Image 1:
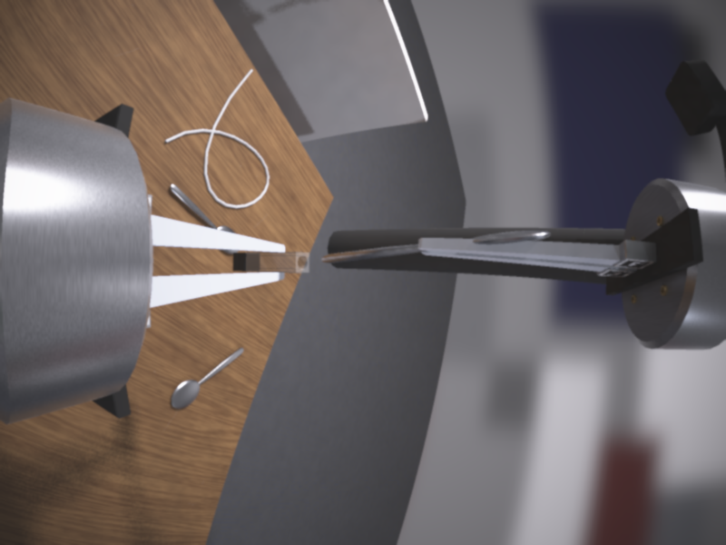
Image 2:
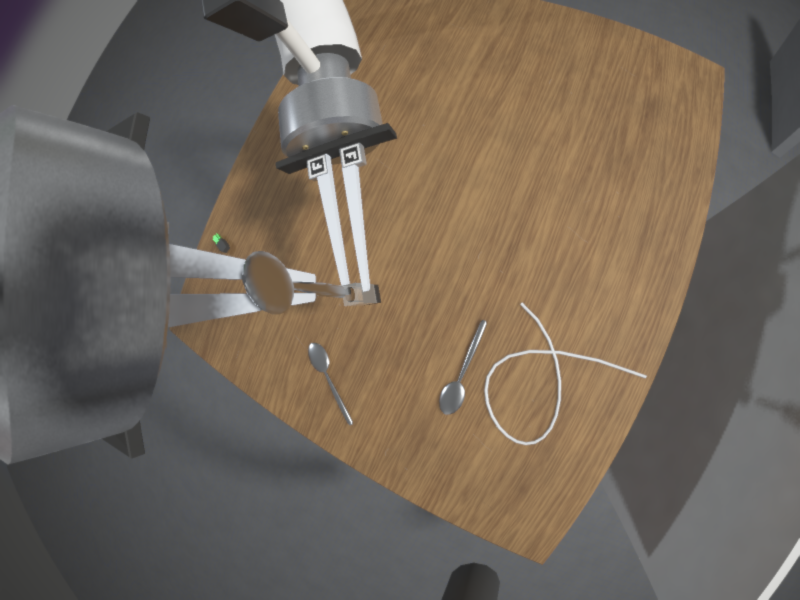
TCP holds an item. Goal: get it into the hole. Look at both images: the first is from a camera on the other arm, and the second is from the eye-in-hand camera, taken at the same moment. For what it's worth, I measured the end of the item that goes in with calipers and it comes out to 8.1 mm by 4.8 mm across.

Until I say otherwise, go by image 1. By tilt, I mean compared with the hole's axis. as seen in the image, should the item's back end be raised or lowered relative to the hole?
it should be lowered.

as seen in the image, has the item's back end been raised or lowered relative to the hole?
it's been raised.

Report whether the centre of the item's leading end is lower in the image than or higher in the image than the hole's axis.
higher

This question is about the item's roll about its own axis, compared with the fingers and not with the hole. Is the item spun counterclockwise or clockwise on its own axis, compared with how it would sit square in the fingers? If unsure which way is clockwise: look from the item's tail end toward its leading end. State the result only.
counterclockwise

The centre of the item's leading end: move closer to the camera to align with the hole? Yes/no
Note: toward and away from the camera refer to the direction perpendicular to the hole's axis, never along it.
no

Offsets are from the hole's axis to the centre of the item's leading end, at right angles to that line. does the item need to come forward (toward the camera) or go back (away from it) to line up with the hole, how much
back, 1.2 mm

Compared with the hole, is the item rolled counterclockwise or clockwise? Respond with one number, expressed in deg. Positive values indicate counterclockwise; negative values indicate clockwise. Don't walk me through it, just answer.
4
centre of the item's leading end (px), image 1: (323, 259)
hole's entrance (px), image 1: (302, 262)
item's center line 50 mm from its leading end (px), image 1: (413, 248)
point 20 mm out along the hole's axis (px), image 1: (334, 262)
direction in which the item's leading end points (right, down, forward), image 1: [-0.93, 0.09, 0.36]
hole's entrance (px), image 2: (349, 294)
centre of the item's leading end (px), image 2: (343, 292)
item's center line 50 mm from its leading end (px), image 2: (313, 288)
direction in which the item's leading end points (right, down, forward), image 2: [0.18, 0.03, 0.98]
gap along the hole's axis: 14.1 mm
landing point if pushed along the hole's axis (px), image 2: (351, 292)
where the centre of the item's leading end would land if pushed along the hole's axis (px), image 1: (301, 259)

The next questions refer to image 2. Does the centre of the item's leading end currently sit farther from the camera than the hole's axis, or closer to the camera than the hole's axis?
closer
